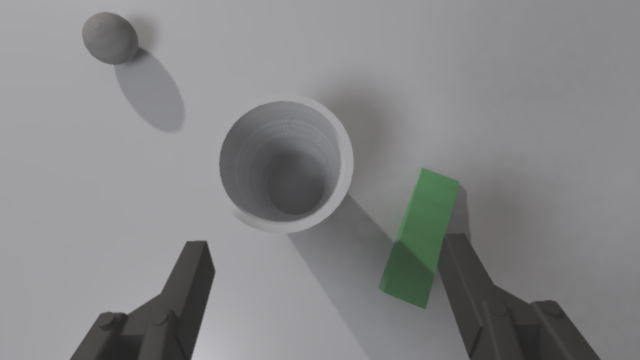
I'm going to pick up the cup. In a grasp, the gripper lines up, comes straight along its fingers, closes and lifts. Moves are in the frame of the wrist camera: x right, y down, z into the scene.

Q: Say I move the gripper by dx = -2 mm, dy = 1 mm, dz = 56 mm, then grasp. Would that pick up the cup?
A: No
